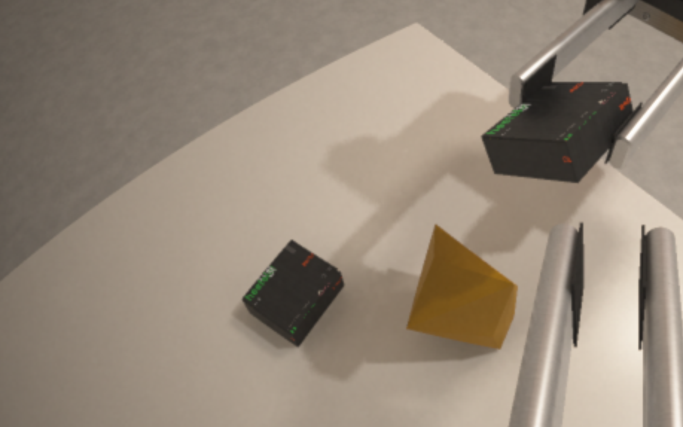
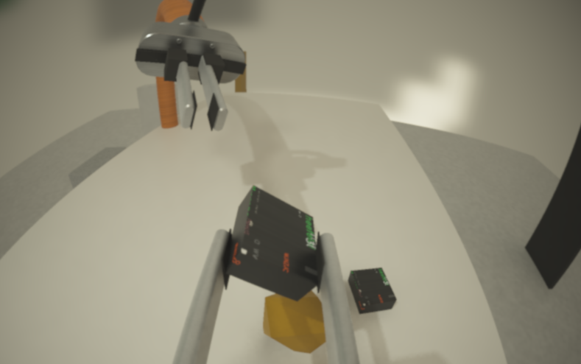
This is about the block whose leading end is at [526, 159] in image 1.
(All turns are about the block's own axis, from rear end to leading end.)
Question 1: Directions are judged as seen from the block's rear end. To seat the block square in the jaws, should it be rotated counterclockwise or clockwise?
counterclockwise
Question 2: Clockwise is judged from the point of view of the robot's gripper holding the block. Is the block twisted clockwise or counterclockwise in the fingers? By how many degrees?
31° clockwise
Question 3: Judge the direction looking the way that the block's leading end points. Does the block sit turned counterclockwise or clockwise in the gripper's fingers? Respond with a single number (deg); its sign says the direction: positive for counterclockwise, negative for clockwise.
-31
